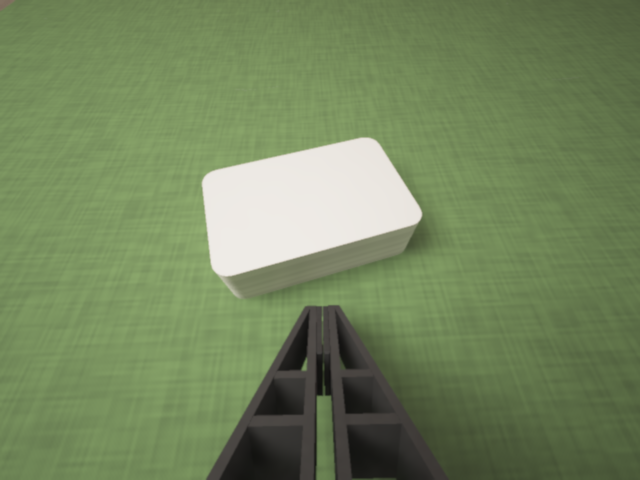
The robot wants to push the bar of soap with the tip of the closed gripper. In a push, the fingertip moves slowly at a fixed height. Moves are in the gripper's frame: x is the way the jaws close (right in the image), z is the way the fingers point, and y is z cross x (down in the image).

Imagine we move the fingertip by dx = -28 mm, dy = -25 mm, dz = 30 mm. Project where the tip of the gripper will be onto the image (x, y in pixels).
[253, 229]

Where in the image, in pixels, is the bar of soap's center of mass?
[308, 213]

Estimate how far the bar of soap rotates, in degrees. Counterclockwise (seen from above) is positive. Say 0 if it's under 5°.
-31
